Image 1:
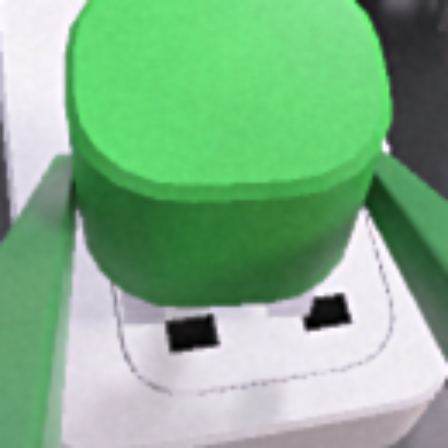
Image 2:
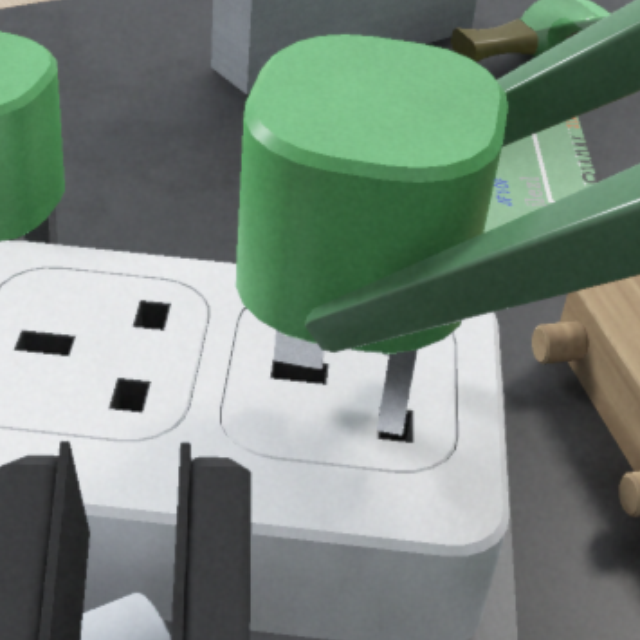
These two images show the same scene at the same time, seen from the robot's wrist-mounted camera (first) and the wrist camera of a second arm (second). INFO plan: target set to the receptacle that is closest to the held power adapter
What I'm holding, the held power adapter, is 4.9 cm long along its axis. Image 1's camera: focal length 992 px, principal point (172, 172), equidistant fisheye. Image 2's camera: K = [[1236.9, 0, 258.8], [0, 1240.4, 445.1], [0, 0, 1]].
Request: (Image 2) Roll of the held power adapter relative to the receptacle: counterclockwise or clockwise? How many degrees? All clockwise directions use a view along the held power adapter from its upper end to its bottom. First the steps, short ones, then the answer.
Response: Across its bottom, its midline runs from (275, 355) to (412, 379)
Matched to the receptacle, that would run from (274, 359) to (413, 375)
So it's rolled about 6° clockwise
Final answer: 6° clockwise
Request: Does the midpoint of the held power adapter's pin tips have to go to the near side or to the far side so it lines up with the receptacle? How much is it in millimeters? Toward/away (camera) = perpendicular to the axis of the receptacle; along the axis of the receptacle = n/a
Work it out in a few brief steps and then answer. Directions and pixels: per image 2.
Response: Image 2: bottom at (343, 367), receptacle at (342, 375)
Image 1: bottom at (210, 255), receptacle at (247, 270)
Let g be the gap along the axis, d the offset away from image 2's camera, and s the offset to the right in image 2
s ≈ 0.0 mm
In image 2 it looks 1.4 mm out along the axis: 0.77 g + 0.64 d = 1.4
In image 1 it looks -6.2 mm across the axis (right is positive): 0.95 d + 0.32 s = -6.2
Solving: g = 7.2 mm, d = -6.5 mm
Final answer: 6.5 mm to the far side
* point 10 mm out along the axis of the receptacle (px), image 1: (252, 242)
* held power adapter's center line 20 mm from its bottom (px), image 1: (216, 190)
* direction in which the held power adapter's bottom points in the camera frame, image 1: [-0.01, 0.53, 0.85]
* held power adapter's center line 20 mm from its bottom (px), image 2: (356, 267)
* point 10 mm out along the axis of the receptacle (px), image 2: (348, 330)
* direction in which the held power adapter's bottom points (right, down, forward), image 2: [-0.05, 0.72, 0.69]
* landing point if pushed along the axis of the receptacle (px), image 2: (339, 400)
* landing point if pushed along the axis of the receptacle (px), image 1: (208, 275)
